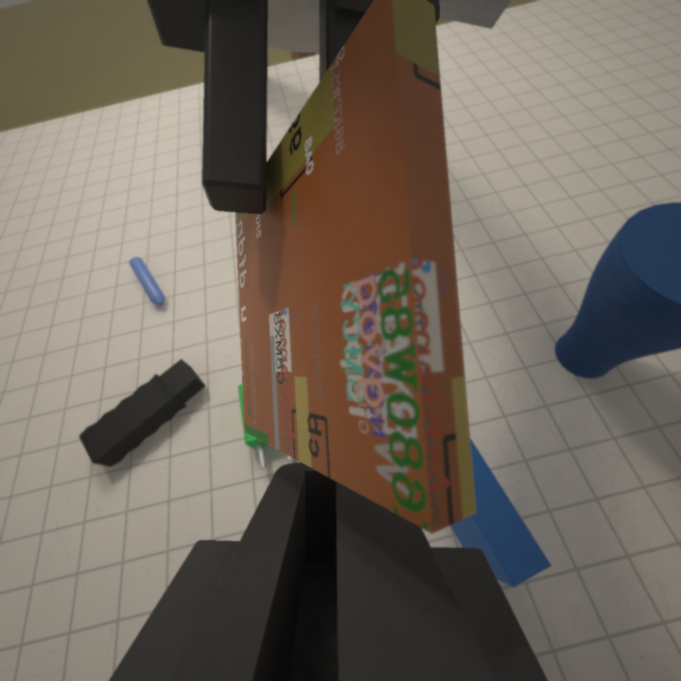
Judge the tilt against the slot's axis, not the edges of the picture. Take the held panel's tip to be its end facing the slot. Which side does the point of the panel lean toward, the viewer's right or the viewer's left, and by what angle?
The viewer's right, 3°

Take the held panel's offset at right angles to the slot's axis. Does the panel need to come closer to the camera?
Yes.
